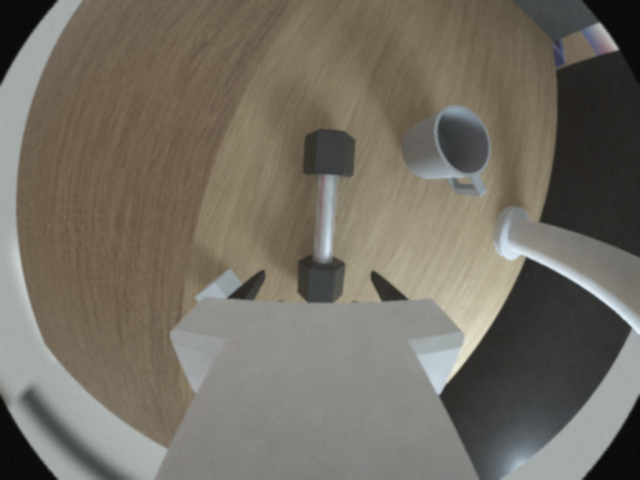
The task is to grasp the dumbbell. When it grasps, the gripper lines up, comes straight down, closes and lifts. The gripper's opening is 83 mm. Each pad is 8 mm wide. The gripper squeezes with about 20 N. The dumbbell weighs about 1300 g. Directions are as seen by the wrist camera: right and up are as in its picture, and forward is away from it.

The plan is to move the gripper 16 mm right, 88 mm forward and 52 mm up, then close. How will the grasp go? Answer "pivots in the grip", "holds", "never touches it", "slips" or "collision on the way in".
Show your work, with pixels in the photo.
Open fingertips: (297, 218) and (367, 219)
Their height above the table: 22 mm
Way in: clear.
The fingers overlap it by 15 mm from their tips.
Width at the pads: 24 mm
Once gripped, the pads press on it head-on.
Weight: about 1300 g
Center of mass: (325, 219), 1 mm horizontally from the middle of where it's gripped
The pads can hold that.
Answer: holds
